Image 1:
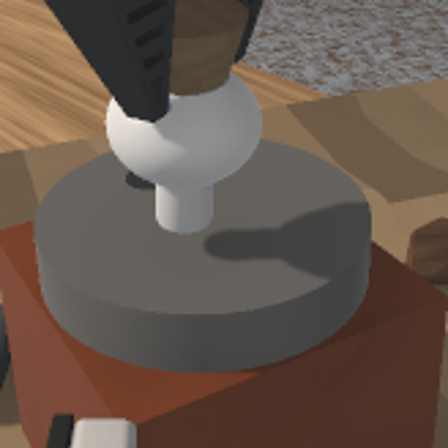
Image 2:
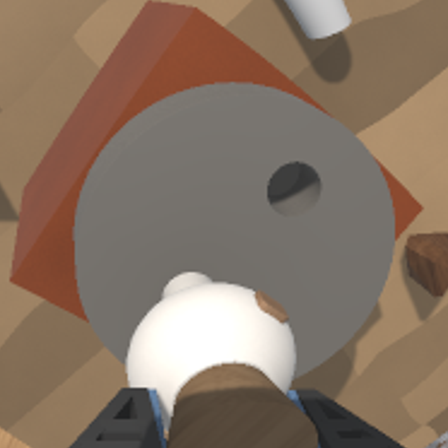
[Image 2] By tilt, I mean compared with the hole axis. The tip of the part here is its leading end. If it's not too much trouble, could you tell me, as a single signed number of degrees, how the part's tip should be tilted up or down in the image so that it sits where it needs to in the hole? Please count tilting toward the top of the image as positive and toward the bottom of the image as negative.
-2°
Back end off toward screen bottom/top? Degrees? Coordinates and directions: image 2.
Toward screen bottom, 2°
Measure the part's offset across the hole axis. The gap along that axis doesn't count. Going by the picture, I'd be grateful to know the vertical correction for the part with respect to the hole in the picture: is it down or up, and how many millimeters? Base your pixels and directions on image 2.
Up, 26.3 mm
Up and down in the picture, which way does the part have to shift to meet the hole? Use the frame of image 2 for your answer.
Up
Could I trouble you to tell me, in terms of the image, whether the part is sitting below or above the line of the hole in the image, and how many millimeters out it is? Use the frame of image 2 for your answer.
Below, 26.3 mm
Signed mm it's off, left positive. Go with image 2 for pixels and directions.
24.7 mm
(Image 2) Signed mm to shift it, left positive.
-24.7 mm
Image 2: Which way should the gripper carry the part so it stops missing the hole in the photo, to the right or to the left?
It should carry it to the right.
